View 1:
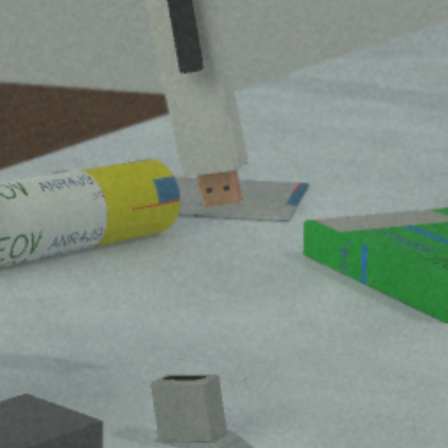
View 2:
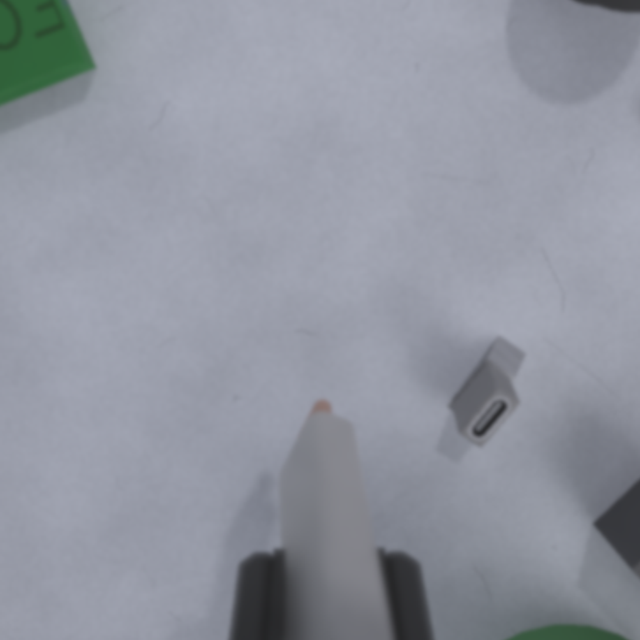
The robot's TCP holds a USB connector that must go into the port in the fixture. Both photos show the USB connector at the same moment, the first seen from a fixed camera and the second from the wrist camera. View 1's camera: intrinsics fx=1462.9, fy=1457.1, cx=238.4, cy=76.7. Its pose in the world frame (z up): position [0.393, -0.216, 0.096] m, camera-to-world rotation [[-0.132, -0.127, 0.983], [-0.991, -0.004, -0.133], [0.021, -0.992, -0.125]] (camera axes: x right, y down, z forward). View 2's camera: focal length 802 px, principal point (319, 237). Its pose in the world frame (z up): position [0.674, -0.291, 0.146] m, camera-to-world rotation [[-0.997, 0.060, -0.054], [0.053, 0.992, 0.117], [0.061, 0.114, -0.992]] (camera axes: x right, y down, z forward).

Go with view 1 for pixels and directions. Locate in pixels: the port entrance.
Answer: (184, 378)
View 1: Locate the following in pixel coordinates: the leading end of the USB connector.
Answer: (223, 203)
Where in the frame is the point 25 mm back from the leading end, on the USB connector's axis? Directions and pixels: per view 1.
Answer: (196, 79)
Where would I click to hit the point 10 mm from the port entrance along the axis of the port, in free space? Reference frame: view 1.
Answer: (176, 321)
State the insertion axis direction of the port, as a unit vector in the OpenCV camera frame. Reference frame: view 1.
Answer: [0.14, 0.99, 0.03]
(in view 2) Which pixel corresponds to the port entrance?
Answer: (489, 418)
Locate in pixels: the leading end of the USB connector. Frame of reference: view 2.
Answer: (313, 422)
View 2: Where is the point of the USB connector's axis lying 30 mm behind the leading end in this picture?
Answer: (328, 575)
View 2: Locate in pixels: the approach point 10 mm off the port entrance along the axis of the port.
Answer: (499, 447)
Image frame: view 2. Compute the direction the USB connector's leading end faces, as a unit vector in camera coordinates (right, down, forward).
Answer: [-0.06, -0.33, 0.94]
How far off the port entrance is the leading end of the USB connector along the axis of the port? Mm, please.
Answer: 26 mm
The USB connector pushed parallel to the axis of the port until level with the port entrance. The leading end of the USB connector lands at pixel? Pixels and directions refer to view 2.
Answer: (321, 350)
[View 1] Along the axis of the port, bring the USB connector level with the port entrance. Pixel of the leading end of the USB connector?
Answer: (241, 333)
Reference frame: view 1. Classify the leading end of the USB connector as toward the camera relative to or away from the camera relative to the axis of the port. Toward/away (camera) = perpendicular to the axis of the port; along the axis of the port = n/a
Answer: away
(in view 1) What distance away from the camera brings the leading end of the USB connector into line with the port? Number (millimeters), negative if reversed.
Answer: -30
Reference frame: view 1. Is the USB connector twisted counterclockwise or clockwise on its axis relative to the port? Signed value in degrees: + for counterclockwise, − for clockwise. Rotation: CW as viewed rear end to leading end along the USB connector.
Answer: +10.1
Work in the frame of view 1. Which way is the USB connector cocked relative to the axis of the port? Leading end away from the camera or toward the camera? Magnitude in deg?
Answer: away, 6.2°
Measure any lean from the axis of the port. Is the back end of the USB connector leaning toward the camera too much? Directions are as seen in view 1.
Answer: Yes
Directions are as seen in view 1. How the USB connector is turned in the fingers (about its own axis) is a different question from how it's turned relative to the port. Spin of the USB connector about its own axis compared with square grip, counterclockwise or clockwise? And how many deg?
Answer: clockwise, 24.8°
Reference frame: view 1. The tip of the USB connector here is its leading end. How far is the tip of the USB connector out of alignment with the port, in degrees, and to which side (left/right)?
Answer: 4.0 degrees, right
